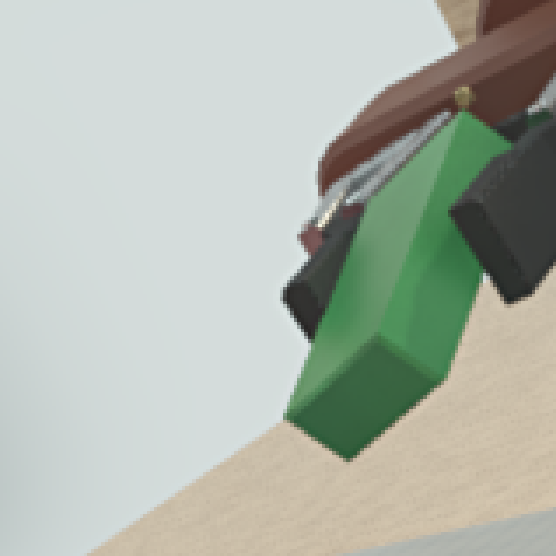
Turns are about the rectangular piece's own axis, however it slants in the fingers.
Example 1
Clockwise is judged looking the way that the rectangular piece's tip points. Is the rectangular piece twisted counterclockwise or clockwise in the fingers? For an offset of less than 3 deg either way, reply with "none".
clockwise

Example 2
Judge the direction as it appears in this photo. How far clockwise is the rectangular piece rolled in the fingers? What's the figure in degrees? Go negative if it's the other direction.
-16

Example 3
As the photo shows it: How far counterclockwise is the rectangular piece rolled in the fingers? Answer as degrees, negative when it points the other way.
16
